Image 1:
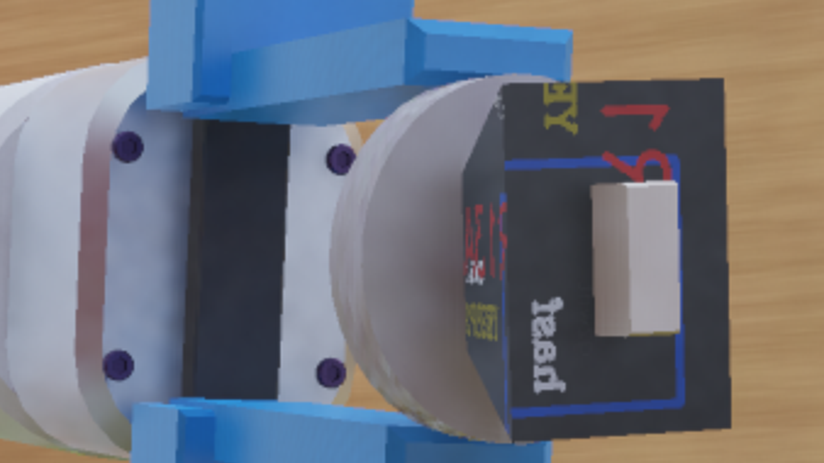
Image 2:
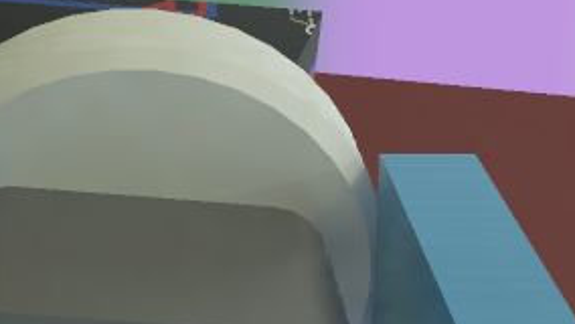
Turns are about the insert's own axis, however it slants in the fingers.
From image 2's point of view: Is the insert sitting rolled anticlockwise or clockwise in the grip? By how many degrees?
clockwise, 5 deg
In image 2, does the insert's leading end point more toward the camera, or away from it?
away
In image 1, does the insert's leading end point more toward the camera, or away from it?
toward
